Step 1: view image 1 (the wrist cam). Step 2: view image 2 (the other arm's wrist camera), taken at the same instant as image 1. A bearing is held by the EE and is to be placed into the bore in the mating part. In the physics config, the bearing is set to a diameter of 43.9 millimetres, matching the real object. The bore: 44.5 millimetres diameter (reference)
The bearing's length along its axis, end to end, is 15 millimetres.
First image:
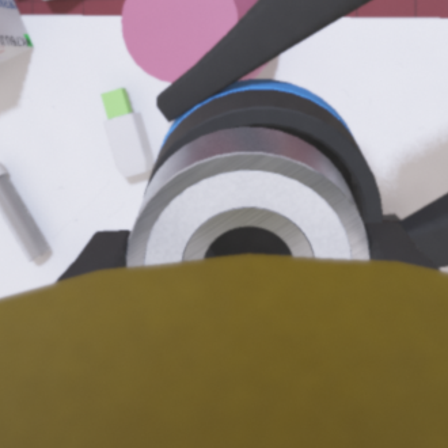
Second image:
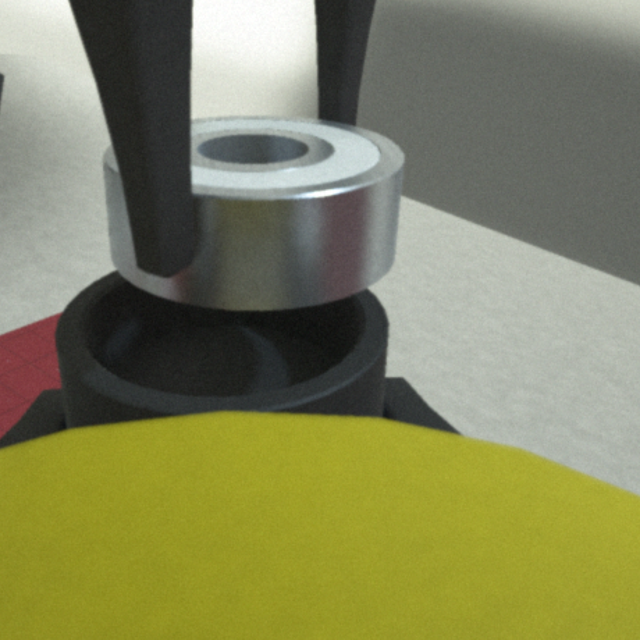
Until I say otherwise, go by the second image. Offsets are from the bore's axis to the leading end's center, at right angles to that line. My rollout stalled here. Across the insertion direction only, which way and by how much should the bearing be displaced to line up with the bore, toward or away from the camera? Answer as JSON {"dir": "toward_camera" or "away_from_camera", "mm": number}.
{"dir": "toward_camera", "mm": 1}
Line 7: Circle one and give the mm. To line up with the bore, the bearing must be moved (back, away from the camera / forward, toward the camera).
Forward, toward the camera, 1 mm
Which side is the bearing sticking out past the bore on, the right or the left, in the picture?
right
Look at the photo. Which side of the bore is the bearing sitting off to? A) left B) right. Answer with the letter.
B
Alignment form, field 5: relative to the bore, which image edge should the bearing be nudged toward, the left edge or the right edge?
Left edge
